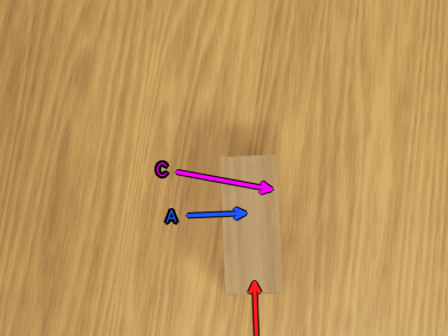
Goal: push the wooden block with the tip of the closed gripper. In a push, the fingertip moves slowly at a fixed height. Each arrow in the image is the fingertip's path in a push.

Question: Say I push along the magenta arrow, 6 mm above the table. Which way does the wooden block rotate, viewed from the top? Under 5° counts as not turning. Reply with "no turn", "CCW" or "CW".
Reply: CW

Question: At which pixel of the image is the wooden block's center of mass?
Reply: (251, 228)

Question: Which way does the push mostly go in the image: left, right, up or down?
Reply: right
